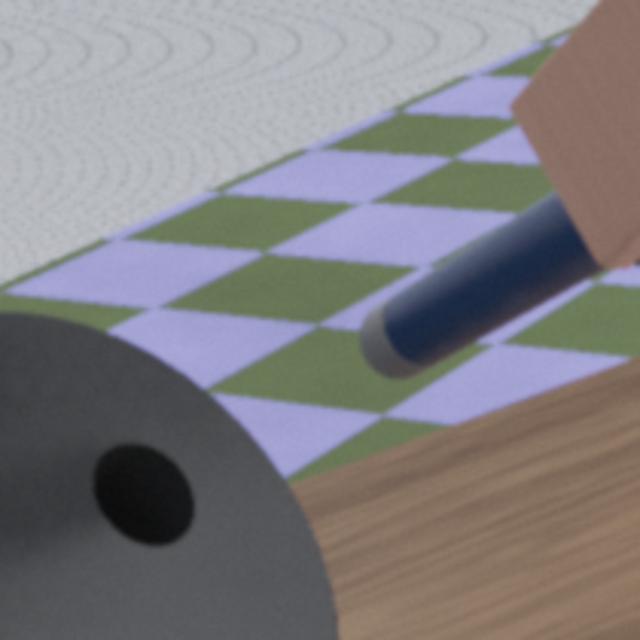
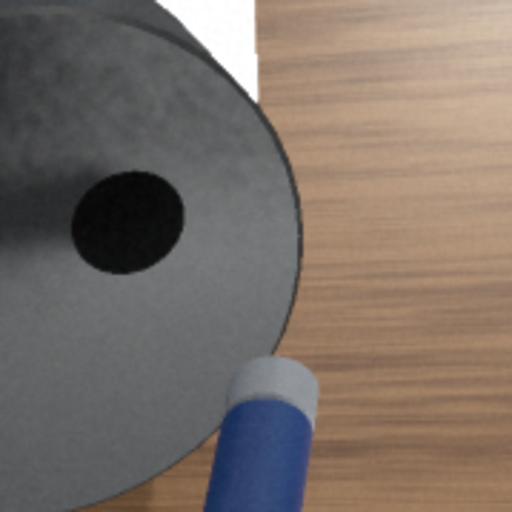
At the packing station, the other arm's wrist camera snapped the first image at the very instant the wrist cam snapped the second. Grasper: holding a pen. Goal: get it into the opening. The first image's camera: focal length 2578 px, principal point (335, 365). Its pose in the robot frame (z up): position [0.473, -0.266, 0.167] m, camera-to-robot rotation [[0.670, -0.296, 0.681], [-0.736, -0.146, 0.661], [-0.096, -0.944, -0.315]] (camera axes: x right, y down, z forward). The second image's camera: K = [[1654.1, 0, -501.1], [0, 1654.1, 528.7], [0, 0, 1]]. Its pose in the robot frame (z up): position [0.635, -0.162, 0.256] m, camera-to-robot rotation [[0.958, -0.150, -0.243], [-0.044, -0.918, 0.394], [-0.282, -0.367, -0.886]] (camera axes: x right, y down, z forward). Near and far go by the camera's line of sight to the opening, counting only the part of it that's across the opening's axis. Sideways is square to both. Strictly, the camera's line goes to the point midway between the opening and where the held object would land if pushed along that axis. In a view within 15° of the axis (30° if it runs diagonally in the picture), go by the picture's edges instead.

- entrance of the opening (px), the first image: (144, 494)
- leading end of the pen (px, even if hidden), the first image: (392, 342)
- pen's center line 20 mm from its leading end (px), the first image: (463, 300)
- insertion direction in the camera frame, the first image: [-0.52, 0.47, 0.71]
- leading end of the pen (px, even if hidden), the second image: (274, 384)
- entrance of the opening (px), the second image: (127, 223)
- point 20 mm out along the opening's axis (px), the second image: (158, 278)
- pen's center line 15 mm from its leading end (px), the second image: (259, 470)
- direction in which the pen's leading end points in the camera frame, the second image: [0.41, -0.64, 0.65]
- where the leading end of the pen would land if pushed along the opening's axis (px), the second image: (188, 249)
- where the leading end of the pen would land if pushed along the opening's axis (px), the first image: (208, 509)
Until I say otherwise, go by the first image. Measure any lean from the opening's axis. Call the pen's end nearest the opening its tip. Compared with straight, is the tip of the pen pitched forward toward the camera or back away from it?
The tip is pitched back away from the camera.
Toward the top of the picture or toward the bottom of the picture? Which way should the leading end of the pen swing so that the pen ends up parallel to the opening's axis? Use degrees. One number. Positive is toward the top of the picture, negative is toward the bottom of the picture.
-4
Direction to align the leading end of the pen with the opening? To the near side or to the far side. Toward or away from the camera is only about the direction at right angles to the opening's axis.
near side
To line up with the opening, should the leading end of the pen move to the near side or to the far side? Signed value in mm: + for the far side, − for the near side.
-5.8
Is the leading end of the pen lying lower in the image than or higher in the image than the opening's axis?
lower
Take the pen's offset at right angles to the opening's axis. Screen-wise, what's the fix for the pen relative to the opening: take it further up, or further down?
Take it further up on the screen.
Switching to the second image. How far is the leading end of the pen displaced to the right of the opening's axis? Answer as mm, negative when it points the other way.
4.7
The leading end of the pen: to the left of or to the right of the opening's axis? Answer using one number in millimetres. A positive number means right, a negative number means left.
4.7
